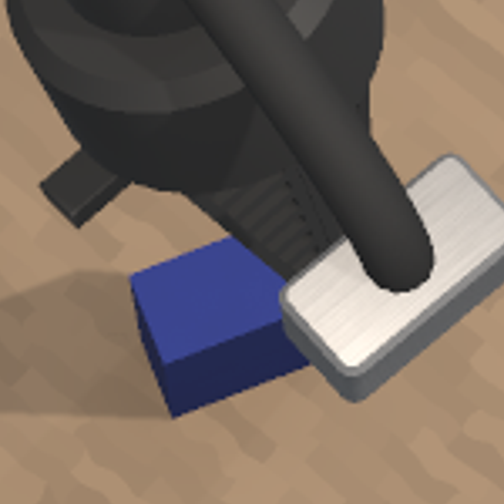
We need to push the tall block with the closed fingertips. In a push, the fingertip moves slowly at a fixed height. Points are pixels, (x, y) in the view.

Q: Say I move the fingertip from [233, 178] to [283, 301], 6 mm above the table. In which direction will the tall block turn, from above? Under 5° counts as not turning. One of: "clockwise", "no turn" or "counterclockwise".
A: clockwise
